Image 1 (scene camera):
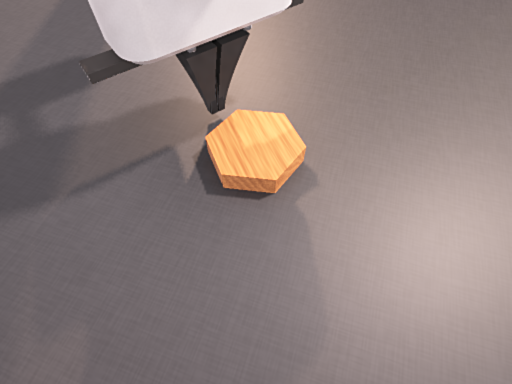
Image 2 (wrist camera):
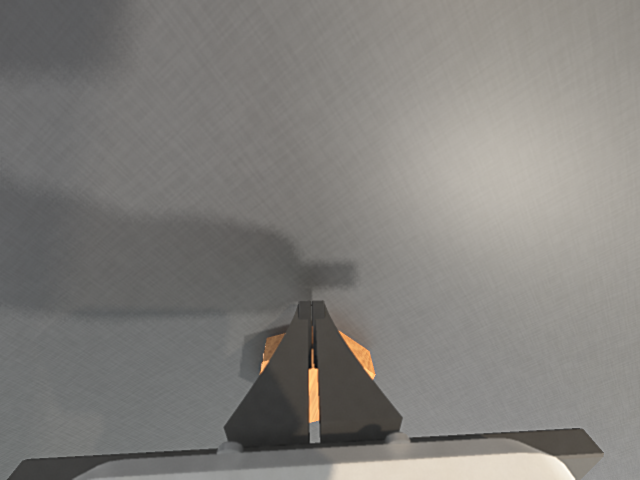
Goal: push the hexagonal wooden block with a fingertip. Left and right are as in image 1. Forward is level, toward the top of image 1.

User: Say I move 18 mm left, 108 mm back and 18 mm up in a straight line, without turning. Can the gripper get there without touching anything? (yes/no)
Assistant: no
